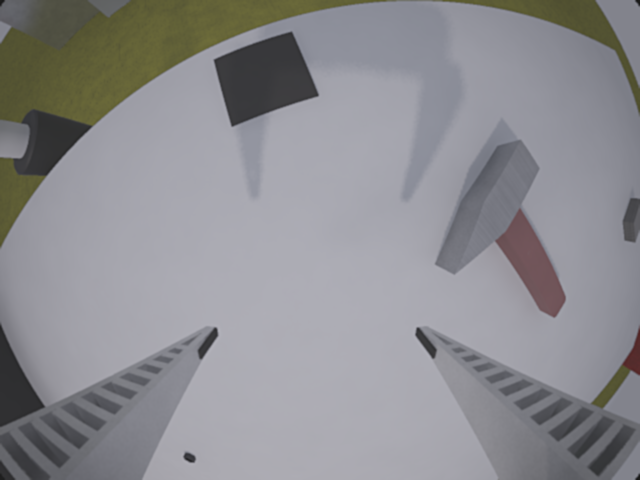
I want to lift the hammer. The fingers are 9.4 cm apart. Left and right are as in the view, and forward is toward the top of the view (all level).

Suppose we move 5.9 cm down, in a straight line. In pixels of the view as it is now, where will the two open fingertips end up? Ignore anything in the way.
[248, 290] and [383, 291]

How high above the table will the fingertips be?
1.7 cm

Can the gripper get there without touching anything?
Yes
